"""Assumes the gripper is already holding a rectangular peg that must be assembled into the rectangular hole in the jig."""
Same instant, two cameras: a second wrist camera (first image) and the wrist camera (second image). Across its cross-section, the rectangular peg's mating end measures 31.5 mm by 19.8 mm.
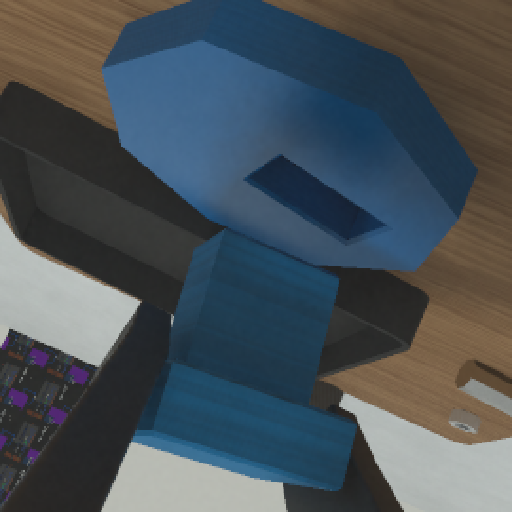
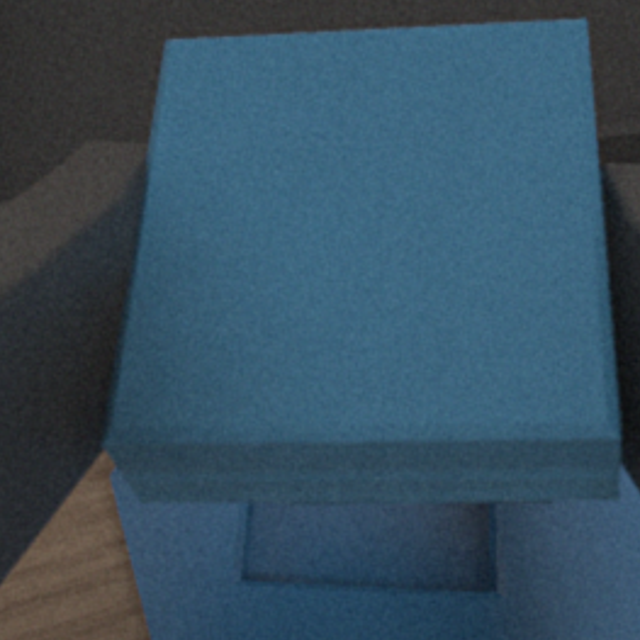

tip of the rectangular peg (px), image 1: [267, 259]
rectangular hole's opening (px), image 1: [316, 203]
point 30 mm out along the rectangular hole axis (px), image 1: [268, 308]
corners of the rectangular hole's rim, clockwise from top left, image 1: [247, 180], [281, 157], [388, 228], [345, 243]
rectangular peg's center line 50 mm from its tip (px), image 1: [212, 457]
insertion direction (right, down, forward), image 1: [0.40, -0.89, 0.22]
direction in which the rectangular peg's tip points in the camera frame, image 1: [0.26, -0.94, 0.22]
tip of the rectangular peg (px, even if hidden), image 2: [416, 425]
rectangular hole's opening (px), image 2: [371, 503]
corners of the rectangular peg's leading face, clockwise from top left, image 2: [302, 360], [535, 355], [541, 496], [293, 498]
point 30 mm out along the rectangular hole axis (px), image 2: [377, 395]
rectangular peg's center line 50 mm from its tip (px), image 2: [363, 212]
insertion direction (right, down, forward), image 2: [-0.01, 0.67, 0.74]
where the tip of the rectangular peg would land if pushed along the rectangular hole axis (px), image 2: [410, 489]
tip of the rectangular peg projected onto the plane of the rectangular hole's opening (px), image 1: [296, 195]
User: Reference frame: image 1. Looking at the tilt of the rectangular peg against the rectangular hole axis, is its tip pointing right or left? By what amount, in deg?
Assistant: left, 9°
